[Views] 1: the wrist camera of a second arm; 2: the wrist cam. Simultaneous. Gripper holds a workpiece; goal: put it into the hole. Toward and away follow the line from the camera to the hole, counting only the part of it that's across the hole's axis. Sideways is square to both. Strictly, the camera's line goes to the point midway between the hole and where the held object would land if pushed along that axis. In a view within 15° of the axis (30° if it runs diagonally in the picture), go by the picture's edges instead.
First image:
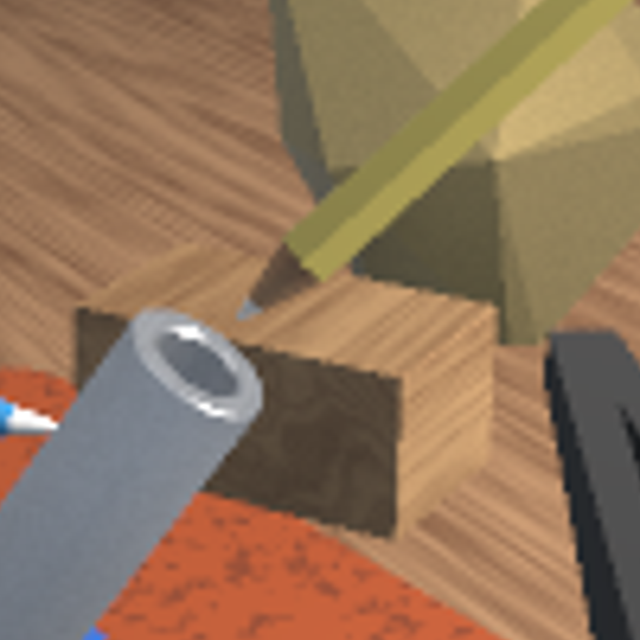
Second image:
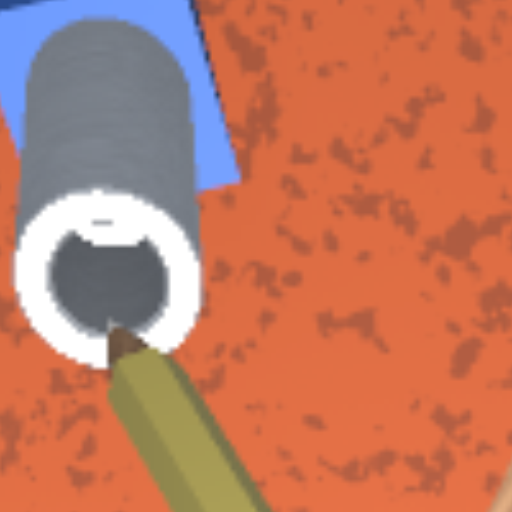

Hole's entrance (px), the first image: [199, 361]
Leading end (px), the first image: [238, 318]
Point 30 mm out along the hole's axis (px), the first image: [335, 178]
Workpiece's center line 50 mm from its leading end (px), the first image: [544, 38]
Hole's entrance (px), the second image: [108, 282]
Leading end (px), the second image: [110, 324]
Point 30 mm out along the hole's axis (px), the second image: [108, 422]
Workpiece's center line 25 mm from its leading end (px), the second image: [194, 465]
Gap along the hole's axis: 7.9 mm
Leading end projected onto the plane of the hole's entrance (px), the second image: [110, 289]
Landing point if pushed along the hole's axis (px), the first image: [204, 365]
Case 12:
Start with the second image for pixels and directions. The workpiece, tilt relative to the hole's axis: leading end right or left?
Left
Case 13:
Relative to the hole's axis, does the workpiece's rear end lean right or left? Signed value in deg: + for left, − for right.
-18
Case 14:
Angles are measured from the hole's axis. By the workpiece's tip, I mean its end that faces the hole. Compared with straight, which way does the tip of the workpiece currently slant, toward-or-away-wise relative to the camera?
Toward the camera
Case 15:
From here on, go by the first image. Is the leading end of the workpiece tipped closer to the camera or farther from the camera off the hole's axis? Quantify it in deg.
Closer, 16°
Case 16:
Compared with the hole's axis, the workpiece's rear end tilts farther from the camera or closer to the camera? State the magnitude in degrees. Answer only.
Farther, 16°
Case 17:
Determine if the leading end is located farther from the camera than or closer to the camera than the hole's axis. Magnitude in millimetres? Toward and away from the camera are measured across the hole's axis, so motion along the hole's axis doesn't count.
Closer, 0.1 mm
